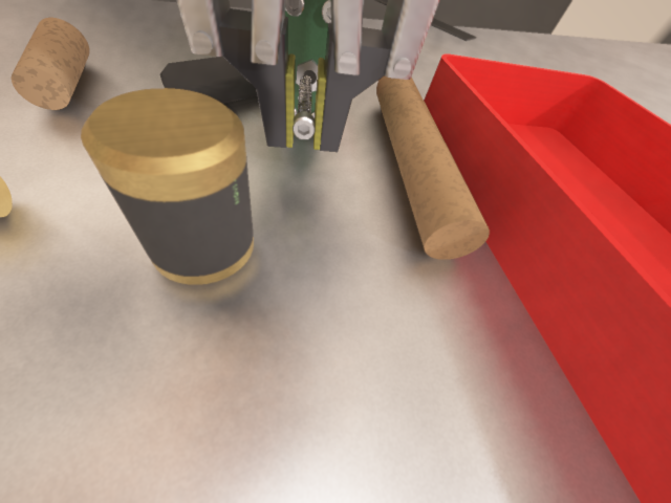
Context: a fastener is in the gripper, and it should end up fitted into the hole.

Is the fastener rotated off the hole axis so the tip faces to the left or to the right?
Left
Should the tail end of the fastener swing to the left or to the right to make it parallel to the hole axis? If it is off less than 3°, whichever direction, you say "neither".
Left
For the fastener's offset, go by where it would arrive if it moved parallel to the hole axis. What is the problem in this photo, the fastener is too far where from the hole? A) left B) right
A
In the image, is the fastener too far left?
Yes
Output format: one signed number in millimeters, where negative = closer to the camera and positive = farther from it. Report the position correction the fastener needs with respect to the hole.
-2
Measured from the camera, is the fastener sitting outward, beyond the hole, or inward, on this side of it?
Outward
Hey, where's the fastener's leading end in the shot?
[305, 81]
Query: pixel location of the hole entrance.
[309, 77]
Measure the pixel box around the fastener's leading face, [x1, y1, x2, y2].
[299, 75, 311, 87]
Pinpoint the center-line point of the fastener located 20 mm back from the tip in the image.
[304, 105]
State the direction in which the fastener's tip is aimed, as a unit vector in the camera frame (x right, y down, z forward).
[-0.04, -0.80, 0.60]
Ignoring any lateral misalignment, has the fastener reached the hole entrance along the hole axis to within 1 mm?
Yes
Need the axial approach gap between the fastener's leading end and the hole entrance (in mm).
0
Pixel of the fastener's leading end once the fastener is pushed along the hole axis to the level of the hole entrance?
[305, 81]
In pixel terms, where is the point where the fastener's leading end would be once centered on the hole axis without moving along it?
[309, 77]
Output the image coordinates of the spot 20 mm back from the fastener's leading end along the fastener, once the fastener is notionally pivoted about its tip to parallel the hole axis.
[299, 104]
